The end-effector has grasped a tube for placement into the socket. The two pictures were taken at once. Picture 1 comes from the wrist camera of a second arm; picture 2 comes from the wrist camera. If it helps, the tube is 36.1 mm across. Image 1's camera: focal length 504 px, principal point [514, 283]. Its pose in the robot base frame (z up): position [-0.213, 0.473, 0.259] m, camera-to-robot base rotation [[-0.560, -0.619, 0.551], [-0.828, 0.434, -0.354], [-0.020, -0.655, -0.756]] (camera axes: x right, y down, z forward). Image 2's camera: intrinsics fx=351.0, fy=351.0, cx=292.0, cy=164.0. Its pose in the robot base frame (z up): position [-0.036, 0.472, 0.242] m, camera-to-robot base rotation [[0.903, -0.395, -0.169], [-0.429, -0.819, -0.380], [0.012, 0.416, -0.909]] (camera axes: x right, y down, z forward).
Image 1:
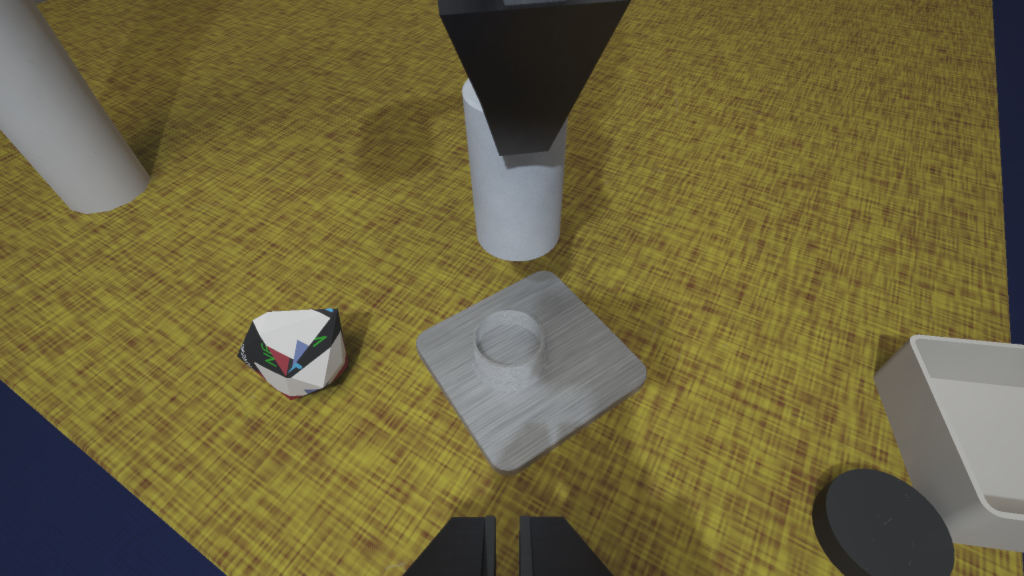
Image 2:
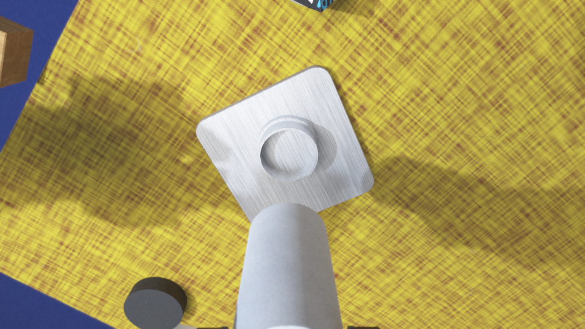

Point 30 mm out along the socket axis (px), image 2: [288, 176]
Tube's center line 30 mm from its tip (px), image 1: [517, 174]

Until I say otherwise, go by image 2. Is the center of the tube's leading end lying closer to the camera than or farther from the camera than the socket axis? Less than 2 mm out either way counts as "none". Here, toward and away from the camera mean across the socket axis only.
Farther

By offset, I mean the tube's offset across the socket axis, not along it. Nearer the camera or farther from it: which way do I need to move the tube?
Nearer the camera.
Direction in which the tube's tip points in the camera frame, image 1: [0.02, 0.65, 0.76]
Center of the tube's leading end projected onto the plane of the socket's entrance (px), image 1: [520, 334]
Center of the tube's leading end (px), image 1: [518, 231]
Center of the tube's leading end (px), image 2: [288, 236]
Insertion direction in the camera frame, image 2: [-0.01, -0.42, 0.91]
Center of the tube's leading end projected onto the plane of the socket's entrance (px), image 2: [288, 165]
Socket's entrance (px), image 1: [508, 336]
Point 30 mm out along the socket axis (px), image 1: [506, 302]
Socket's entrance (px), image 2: [288, 156]
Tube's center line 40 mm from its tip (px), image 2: [288, 302]
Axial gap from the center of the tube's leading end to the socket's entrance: 78 mm
